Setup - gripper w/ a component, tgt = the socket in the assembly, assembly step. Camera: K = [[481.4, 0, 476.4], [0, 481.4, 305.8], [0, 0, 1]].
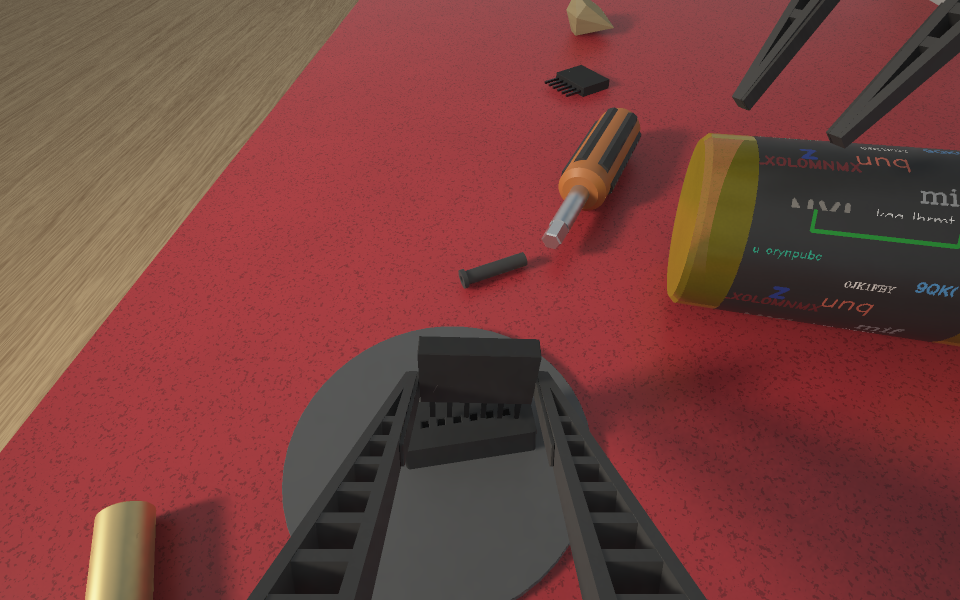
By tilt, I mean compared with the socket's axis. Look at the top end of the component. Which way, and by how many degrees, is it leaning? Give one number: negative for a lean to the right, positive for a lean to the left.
-7°

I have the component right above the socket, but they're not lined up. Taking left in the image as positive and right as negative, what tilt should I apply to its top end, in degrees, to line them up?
7°

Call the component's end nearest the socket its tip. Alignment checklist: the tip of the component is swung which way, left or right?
left

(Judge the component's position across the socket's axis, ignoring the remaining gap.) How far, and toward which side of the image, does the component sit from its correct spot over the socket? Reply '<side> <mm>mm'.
right 2.9mm

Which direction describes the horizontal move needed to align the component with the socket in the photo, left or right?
Left

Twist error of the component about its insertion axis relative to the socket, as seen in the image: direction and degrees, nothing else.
clockwise 7°

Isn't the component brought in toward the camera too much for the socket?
Yes
